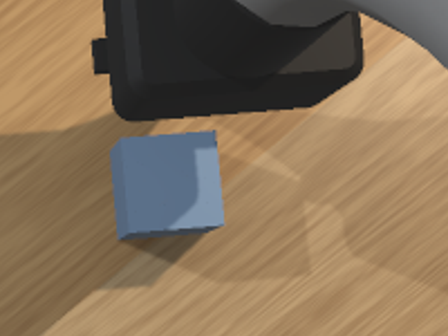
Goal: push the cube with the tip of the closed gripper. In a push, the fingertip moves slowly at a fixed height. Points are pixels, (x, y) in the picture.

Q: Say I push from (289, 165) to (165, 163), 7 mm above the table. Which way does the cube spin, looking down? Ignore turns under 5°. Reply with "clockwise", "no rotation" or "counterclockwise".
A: counterclockwise

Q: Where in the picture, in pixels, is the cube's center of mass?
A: (165, 187)
